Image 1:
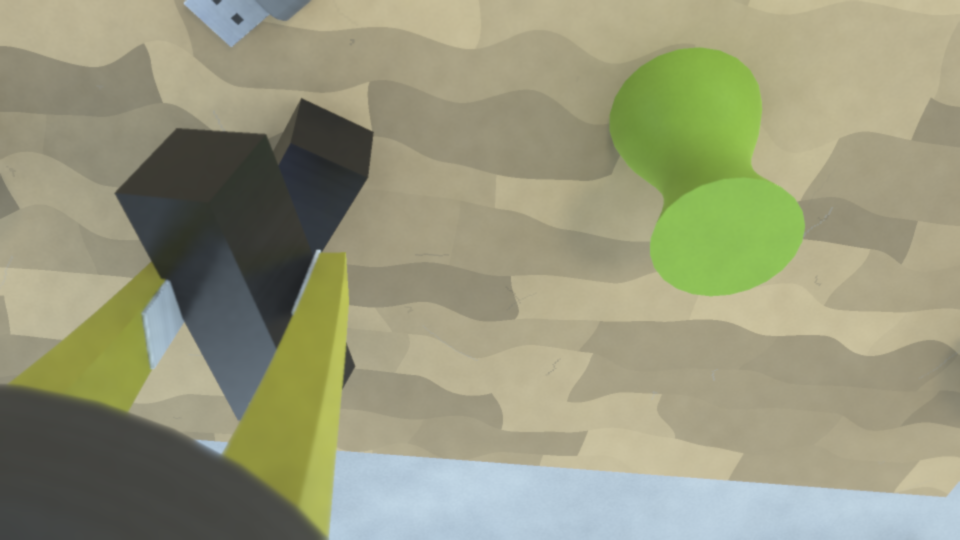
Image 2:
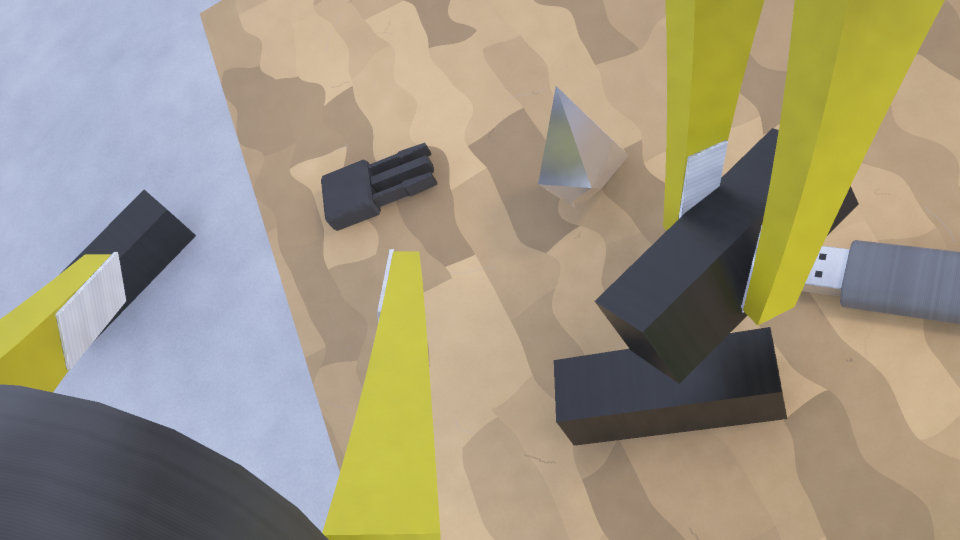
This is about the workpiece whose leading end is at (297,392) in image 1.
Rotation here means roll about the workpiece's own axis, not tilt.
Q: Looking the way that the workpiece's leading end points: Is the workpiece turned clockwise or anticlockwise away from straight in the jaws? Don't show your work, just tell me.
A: clockwise

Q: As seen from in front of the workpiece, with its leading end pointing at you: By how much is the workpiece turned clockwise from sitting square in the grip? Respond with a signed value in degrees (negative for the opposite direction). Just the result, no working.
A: -21
